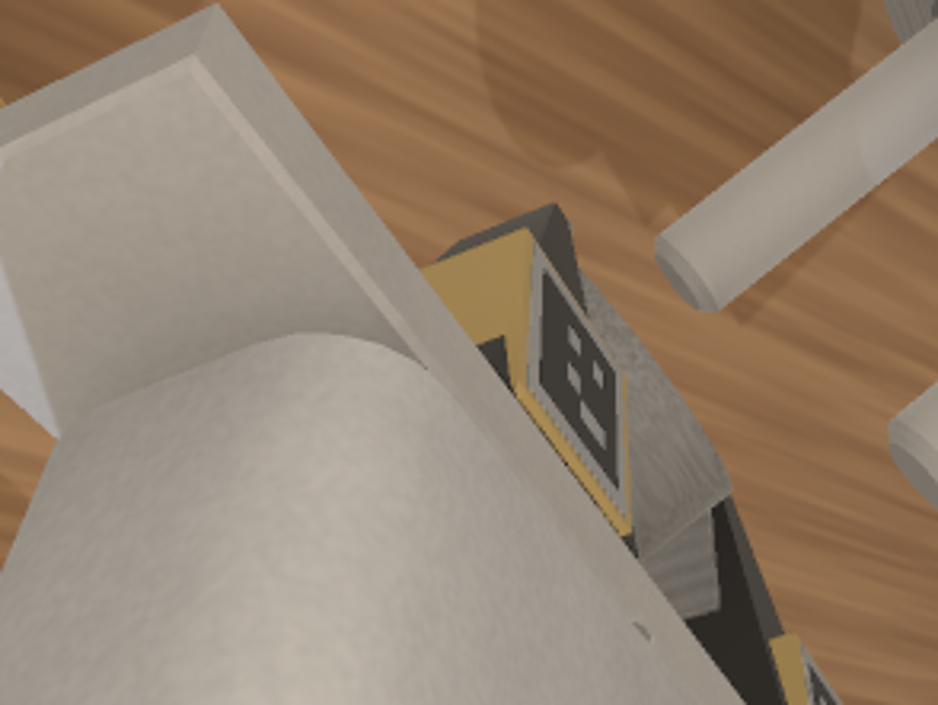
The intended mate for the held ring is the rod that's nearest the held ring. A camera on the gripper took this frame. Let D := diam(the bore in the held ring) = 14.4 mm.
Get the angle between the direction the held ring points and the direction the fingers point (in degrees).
62°
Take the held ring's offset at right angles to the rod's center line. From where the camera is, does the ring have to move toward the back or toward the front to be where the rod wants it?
back
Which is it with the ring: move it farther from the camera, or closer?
Move it farther from the camera, 3.4 mm.
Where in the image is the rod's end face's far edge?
(672, 286)
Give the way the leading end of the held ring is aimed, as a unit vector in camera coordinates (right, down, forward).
[0.80, -0.59, 0.12]
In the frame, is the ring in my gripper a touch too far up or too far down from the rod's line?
down
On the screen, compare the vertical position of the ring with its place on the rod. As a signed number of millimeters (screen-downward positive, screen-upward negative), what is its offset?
+4.3 mm
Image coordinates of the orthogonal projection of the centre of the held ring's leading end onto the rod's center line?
(607, 336)
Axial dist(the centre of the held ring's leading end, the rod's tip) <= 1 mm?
no
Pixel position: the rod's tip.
(676, 282)
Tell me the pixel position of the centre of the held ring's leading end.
(635, 365)
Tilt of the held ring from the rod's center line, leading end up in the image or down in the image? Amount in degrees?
down, 2°
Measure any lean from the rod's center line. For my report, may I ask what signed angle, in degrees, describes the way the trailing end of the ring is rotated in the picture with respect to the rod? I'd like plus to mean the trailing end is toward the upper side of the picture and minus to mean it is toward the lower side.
+2°
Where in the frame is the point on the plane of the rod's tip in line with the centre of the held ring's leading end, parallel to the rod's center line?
(706, 310)
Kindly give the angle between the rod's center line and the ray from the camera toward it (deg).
80°
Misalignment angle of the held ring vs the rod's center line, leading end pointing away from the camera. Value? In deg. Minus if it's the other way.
0
